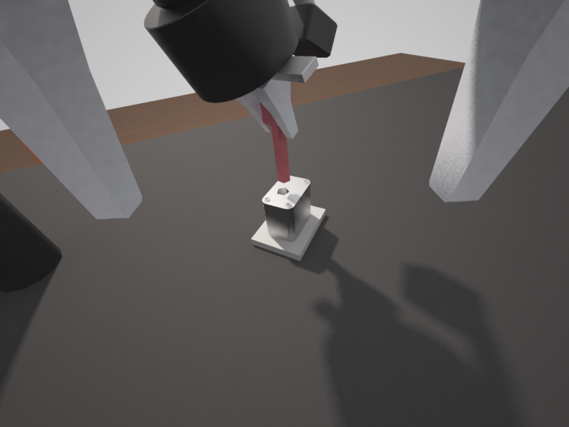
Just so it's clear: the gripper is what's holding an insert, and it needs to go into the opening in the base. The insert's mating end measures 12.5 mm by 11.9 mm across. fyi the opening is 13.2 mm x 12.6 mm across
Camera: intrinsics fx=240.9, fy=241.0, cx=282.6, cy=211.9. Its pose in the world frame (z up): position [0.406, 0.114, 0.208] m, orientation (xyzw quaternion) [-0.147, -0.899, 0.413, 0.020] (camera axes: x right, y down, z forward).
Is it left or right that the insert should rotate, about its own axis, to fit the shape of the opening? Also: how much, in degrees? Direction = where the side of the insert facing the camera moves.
Unclear from this view: probably between 1.0° left and 33.0° right. A closer look or another angle would help.
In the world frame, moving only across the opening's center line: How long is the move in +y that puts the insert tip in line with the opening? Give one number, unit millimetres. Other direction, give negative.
-2
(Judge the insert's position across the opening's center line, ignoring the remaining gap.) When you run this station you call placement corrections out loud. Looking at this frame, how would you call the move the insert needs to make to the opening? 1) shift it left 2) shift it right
1
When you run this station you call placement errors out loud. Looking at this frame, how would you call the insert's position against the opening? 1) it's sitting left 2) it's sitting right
2
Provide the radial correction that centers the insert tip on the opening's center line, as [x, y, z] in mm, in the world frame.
[2.1, -2.4, 0.0]
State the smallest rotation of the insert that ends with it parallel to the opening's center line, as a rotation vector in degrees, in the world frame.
[-1, 0, 0]
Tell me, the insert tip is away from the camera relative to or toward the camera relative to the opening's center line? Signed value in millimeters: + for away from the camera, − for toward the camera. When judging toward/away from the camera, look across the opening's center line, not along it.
-2
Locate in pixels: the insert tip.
(284, 180)
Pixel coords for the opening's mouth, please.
(283, 191)
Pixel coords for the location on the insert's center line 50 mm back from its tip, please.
(279, 131)
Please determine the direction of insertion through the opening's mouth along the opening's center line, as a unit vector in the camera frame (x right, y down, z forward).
[0.09, 0.75, 0.66]
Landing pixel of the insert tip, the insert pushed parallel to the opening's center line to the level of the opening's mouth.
(285, 192)
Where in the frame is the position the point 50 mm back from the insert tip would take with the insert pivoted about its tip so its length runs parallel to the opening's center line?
(279, 132)
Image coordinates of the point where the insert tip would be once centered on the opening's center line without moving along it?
(281, 179)
